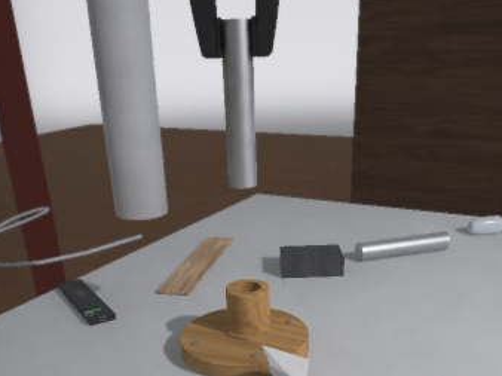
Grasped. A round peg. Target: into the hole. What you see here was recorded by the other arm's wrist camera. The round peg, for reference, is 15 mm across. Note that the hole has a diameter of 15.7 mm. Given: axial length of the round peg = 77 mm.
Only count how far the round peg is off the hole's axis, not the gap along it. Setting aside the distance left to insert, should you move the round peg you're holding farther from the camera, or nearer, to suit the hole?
Nearer
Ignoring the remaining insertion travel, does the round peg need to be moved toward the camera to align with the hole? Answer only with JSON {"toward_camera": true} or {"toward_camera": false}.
{"toward_camera": true}
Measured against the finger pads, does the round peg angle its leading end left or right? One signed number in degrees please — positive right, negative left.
0
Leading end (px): (243, 185)
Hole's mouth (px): (247, 286)
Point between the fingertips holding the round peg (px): (237, 57)
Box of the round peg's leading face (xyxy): [228, 181, 257, 188]
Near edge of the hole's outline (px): (247, 292)
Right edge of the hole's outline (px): (261, 286)
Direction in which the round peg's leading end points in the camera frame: [0.03, 0.88, 0.46]
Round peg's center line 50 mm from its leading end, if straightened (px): (238, 81)
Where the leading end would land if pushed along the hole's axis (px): (247, 283)
